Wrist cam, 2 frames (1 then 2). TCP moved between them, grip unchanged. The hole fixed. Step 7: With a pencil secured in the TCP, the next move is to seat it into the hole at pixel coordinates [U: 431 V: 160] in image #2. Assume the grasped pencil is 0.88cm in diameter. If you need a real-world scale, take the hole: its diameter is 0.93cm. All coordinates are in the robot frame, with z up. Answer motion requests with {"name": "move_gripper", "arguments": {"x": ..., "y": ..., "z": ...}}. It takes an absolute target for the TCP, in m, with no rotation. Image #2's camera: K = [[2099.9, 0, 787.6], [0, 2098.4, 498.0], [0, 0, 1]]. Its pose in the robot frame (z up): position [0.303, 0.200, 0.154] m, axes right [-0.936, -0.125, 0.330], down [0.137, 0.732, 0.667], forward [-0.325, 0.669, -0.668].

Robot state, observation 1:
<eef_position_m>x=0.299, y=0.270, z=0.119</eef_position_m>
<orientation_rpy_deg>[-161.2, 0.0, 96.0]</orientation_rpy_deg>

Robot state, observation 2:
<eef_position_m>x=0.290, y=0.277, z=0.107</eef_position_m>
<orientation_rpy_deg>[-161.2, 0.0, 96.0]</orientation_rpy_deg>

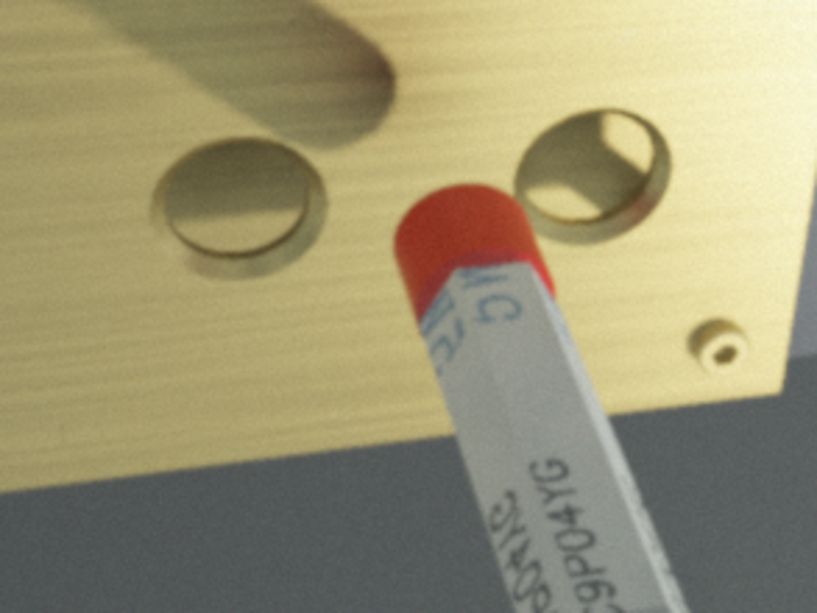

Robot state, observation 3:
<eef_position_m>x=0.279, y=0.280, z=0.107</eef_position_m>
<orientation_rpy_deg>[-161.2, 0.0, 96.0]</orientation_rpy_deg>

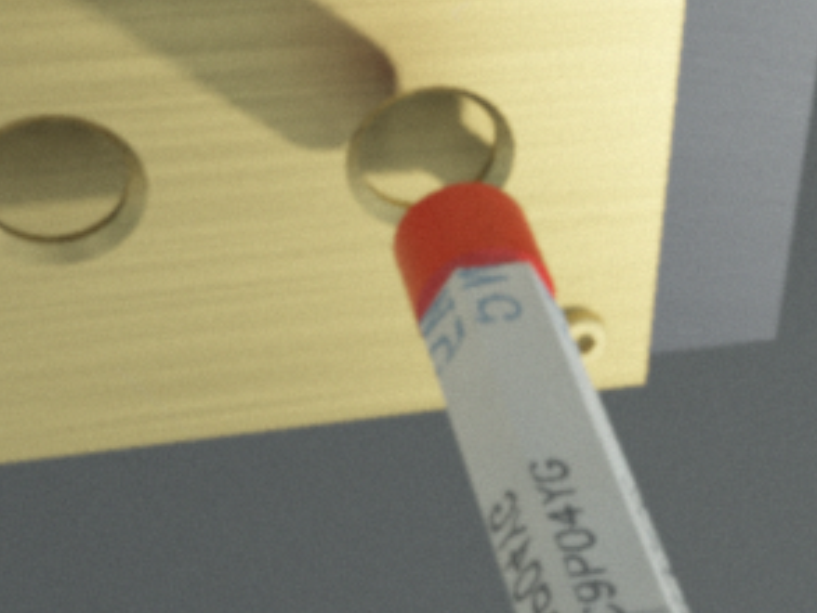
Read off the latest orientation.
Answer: [-161.2, 0.0, 96.0]
